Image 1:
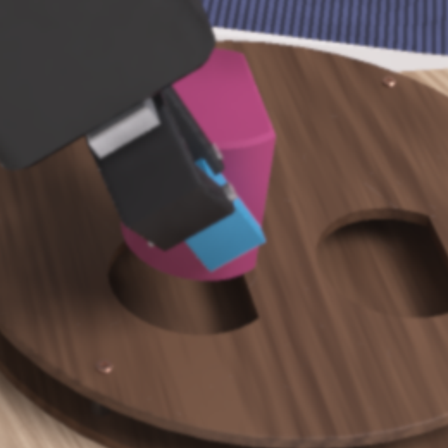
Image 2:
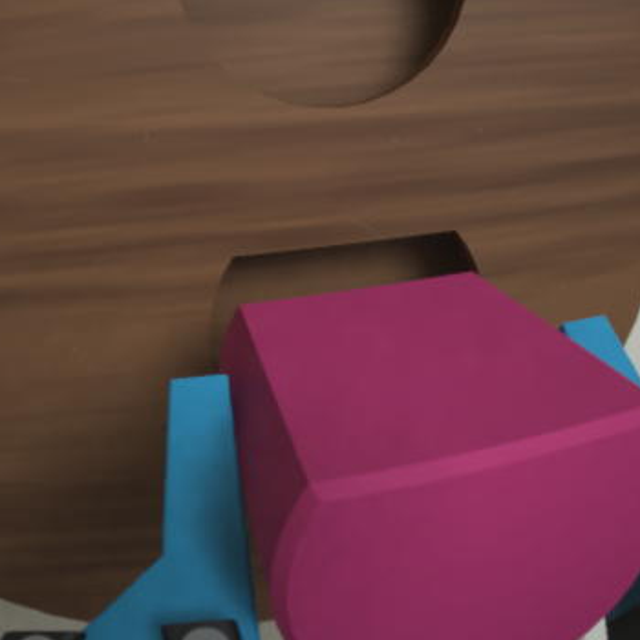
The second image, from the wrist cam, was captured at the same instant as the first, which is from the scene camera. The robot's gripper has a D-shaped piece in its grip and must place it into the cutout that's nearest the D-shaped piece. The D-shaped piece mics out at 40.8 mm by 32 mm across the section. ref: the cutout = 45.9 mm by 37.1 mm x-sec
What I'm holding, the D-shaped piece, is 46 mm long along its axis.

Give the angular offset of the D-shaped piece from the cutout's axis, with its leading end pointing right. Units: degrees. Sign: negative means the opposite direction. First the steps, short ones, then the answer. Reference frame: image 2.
Leading end at (360,362)
30 mm back along its center line: (436,470)
If it were straight, that would be at (427,472)
The difference has a component of 8.7 px right
At about 8.82 px/mm, that's 8.7 / 8.82 = 1.0 mm
Its back end leans asin(1.0 / 30) = 2° that way, so its leading end points left
Final answer: -2
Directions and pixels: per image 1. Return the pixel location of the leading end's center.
(197,230)
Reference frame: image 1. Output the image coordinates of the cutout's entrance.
(192,276)
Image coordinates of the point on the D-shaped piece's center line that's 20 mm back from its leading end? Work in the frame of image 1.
(204,173)
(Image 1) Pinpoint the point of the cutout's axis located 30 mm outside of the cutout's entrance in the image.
(202,190)
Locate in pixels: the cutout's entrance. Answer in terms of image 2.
(351,328)
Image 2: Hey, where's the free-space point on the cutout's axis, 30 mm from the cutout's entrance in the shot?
(407,413)
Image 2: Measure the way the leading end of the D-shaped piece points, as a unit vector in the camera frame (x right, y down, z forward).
[-0.09, -0.14, 0.99]
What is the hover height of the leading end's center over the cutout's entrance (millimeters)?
14.4
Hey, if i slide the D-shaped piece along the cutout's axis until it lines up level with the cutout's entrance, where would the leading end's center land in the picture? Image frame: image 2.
(339,327)
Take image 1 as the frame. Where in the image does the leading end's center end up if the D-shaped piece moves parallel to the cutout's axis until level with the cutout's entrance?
(192,271)
